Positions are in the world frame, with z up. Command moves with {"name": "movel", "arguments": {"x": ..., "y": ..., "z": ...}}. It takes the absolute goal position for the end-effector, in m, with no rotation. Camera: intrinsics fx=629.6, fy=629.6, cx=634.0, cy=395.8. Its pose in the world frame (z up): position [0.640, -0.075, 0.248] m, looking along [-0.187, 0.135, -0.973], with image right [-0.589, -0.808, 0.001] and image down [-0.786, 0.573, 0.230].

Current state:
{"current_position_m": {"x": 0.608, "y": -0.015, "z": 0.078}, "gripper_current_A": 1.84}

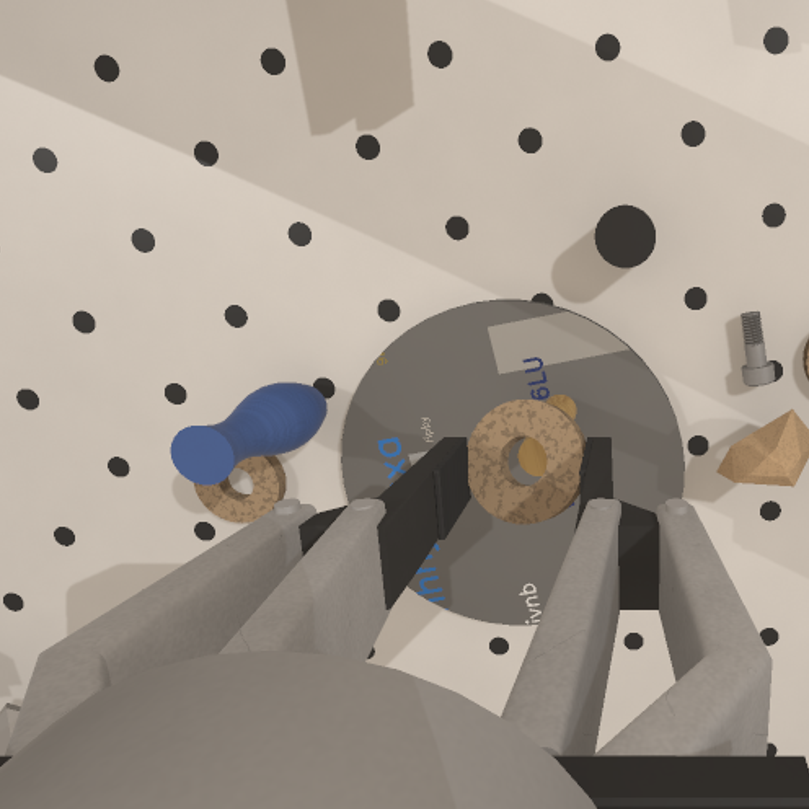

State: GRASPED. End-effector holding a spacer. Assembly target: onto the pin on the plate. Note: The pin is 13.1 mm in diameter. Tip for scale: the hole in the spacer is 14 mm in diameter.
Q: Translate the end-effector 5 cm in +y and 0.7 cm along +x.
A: {"name": "movel", "arguments": {"x": 0.615, "y": 0.035, "z": 0.078}}
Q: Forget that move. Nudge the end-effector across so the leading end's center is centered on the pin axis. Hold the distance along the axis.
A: {"name": "movel", "arguments": {"x": 0.605, "y": -0.013, "z": 0.078}}
